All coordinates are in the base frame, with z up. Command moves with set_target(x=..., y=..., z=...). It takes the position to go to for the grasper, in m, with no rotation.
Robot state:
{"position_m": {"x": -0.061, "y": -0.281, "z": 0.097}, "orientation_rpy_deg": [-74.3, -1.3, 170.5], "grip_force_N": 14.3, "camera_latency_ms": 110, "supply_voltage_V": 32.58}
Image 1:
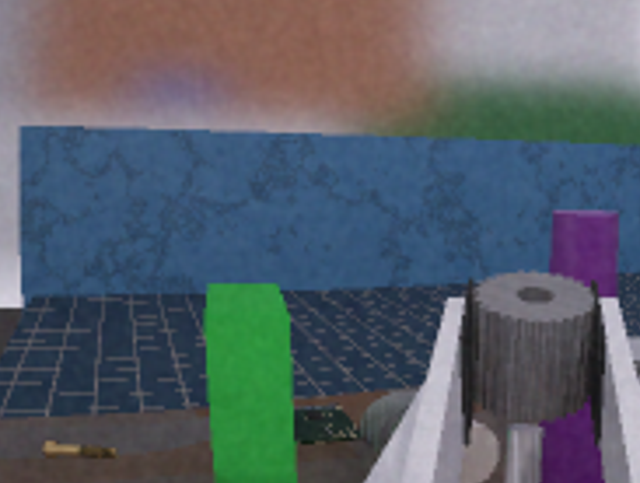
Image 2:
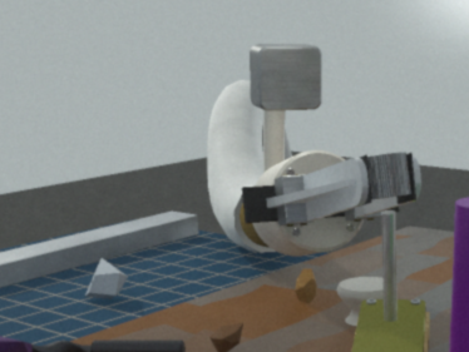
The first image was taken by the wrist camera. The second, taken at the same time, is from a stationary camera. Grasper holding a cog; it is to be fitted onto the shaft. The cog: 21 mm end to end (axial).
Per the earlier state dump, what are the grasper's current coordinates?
{"x": -0.061, "y": -0.281, "z": 0.097}

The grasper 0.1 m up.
set_target(x=-0.061, y=-0.281, z=0.197)
